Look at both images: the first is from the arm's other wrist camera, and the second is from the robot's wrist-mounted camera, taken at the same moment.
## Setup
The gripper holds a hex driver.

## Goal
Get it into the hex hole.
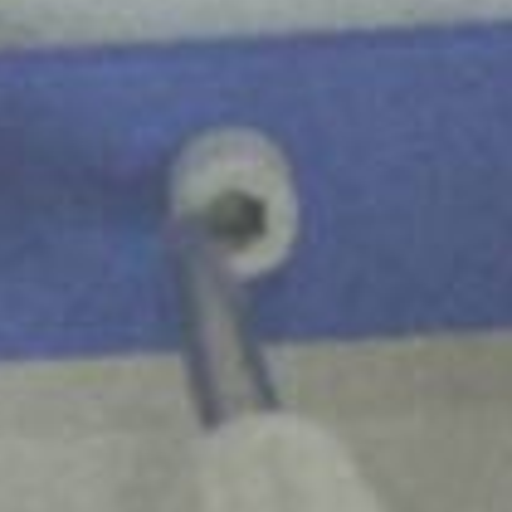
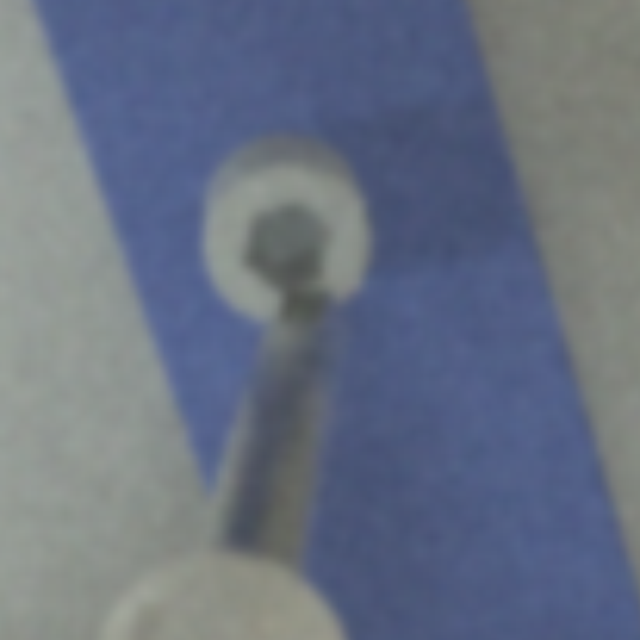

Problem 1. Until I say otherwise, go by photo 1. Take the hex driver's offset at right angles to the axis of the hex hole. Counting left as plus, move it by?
-4.4 mm

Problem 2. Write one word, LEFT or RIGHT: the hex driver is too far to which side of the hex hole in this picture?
LEFT

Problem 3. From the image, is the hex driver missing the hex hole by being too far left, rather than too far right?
Yes

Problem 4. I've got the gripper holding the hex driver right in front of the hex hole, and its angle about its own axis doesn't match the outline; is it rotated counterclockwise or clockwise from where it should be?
It's rotated 18° clockwise from where it should be.

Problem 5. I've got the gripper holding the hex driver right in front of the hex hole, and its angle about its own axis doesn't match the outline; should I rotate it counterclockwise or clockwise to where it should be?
Rotate it 18° counterclockwise.

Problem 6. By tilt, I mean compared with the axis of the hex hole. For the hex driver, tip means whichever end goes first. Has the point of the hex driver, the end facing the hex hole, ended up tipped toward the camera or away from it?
Away from it

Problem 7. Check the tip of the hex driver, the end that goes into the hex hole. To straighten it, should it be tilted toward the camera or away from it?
Toward the camera

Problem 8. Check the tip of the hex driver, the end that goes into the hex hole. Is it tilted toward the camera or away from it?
Away from it

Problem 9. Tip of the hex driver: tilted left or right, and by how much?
Left by 4°

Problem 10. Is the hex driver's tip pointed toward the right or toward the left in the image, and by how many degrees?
Toward the left, 4°

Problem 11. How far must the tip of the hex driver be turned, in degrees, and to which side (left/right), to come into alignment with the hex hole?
4 degrees, right
